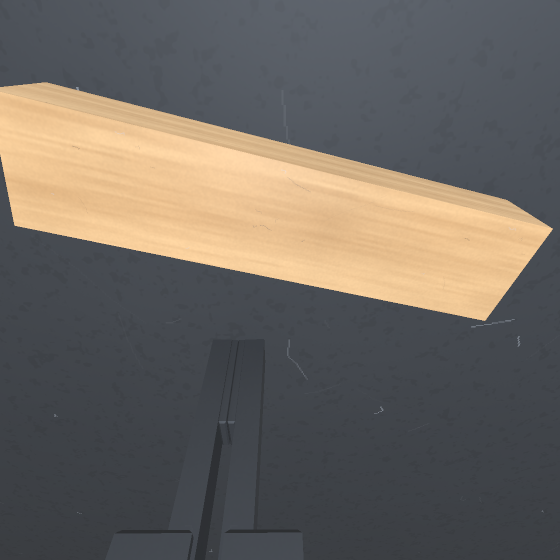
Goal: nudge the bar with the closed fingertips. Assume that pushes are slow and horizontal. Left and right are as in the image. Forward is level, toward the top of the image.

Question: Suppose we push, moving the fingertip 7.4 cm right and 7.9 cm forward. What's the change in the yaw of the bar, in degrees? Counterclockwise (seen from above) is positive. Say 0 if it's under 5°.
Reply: 35
